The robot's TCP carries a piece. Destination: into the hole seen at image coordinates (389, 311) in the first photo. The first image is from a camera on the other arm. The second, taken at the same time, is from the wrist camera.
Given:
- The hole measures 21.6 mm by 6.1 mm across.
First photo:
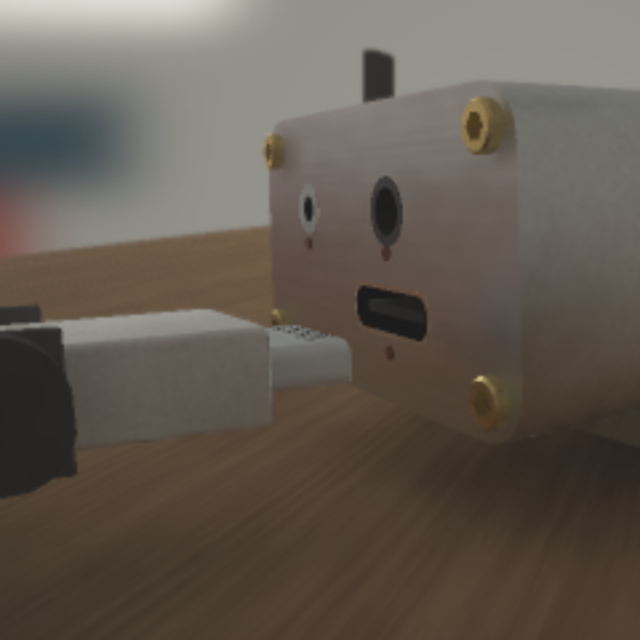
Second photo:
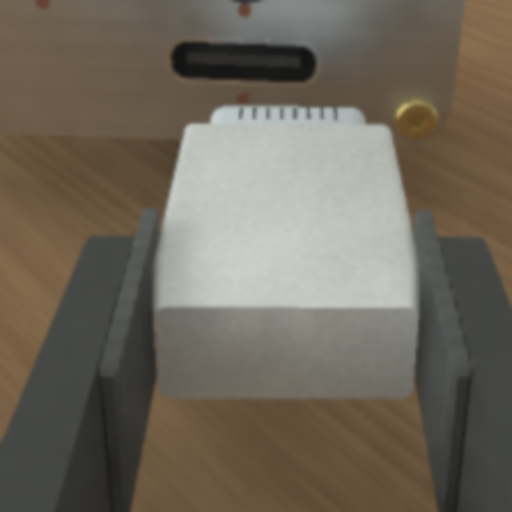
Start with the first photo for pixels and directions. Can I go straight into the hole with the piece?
Not yet. Move the piece 4.3 mm toward the top of the picture and 6.1 mm to the far side. Then guide it straight in.

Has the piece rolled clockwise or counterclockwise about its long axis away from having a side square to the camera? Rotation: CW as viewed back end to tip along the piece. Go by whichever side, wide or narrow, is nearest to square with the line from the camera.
clockwise
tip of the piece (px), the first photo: [318, 352]
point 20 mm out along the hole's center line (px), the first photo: [254, 325]
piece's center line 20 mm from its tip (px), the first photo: [166, 369]
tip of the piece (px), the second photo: [288, 124]
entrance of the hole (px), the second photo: [243, 62]
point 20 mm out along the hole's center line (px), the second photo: [236, 122]
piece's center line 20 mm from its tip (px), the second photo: [287, 201]
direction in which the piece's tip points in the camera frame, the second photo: [-0.02, -0.40, 0.92]
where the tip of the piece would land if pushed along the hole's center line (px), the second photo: [288, 83]
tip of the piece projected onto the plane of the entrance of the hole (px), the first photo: [413, 340]

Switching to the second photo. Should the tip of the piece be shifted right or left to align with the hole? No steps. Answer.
left

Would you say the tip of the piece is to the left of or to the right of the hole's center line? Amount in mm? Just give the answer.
6.9 mm right
